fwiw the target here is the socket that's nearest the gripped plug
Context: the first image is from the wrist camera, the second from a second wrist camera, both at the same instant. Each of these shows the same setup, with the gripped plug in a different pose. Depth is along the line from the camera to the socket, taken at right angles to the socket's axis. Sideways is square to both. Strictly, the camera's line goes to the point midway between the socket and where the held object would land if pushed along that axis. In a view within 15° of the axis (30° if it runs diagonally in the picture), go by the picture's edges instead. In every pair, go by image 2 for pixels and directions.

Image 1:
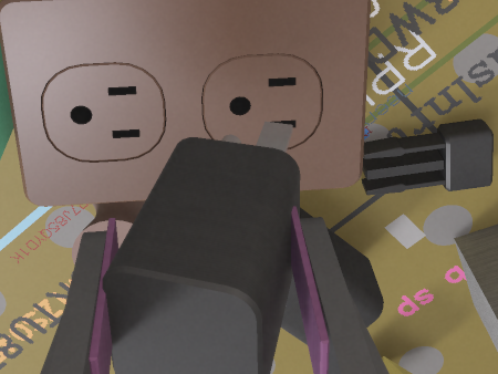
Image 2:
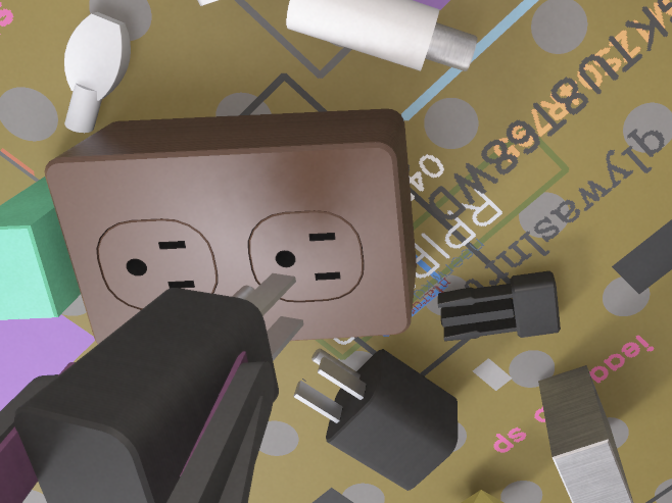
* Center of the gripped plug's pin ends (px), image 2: (270, 295)
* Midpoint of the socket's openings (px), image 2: (306, 257)

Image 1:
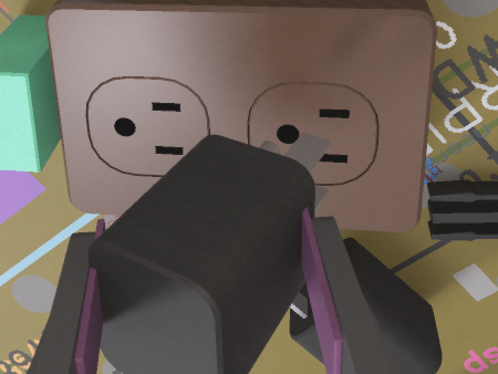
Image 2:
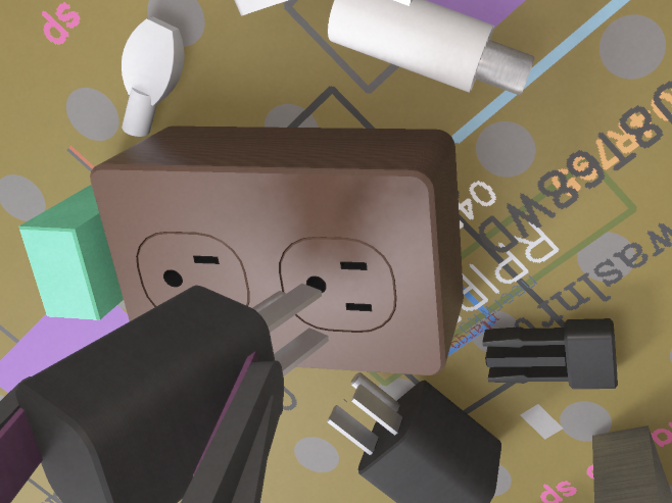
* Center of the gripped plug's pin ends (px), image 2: (301, 305)
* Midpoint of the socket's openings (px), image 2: (337, 285)

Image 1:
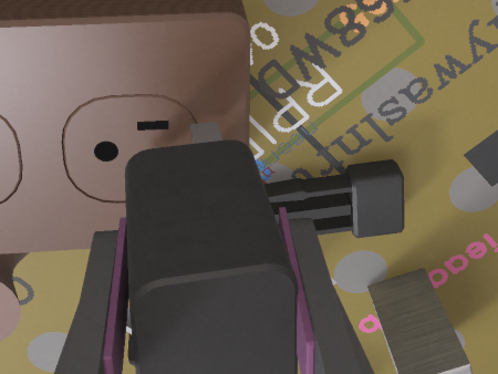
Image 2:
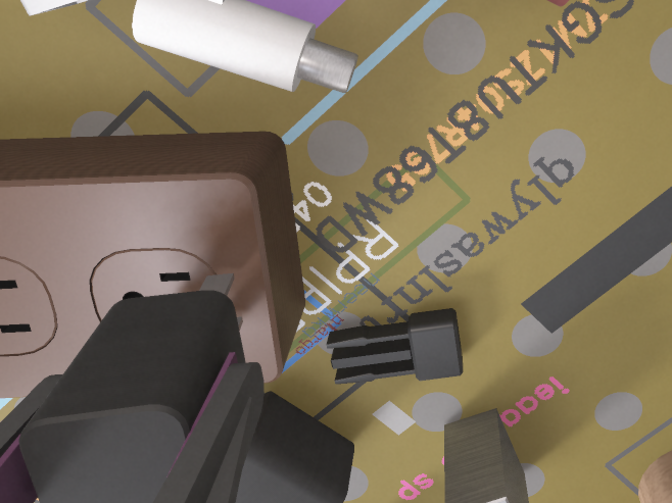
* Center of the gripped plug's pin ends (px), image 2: (204, 300)
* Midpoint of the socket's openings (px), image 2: (158, 299)
